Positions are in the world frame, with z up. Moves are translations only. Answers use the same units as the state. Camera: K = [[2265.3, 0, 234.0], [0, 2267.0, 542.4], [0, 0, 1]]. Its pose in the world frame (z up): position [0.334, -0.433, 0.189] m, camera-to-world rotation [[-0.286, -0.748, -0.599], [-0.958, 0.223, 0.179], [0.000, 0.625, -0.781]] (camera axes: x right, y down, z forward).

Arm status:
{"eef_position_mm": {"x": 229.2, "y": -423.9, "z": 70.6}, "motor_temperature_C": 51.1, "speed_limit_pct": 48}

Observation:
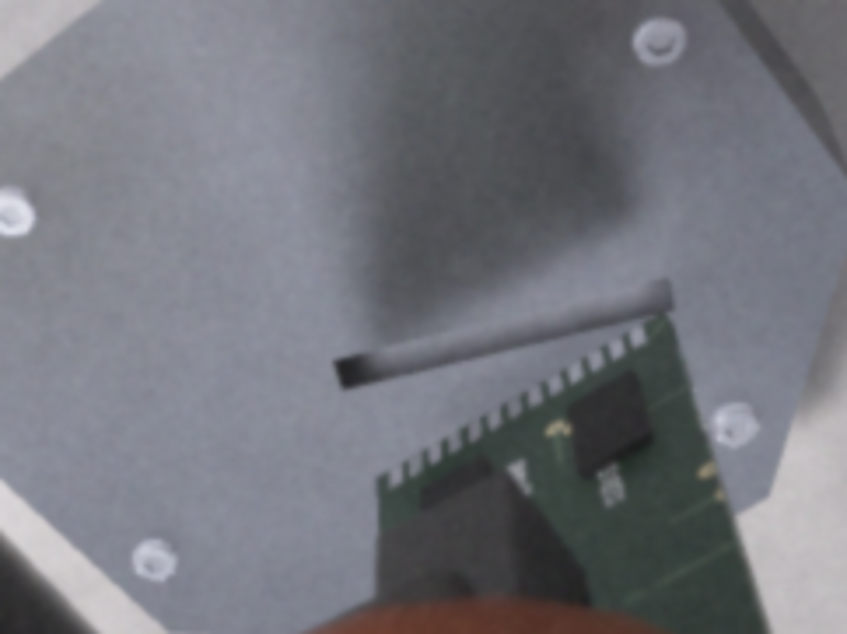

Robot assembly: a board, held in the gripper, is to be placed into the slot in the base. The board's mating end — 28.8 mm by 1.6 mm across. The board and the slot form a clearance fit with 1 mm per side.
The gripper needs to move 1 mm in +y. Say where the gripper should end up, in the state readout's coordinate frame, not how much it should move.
{"x": 229.2, "y": -422.9, "z": 70.6}

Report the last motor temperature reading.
51.1 C
